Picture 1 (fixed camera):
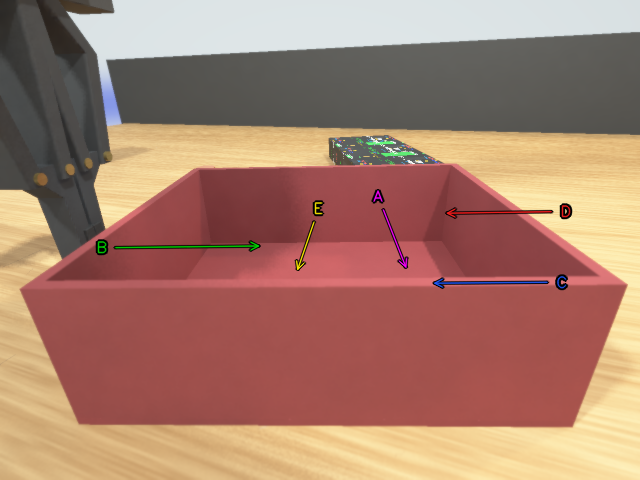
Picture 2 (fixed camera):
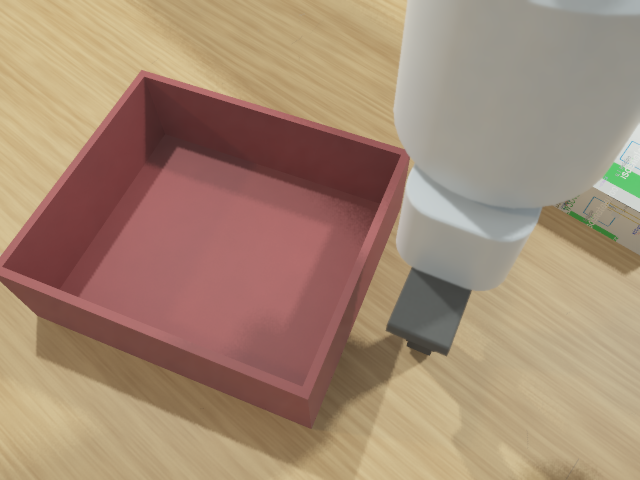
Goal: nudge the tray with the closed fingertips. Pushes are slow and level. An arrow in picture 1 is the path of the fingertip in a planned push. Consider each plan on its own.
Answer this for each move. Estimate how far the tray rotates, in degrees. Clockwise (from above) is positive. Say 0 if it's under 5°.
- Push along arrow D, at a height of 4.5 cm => 0
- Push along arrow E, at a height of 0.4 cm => -7
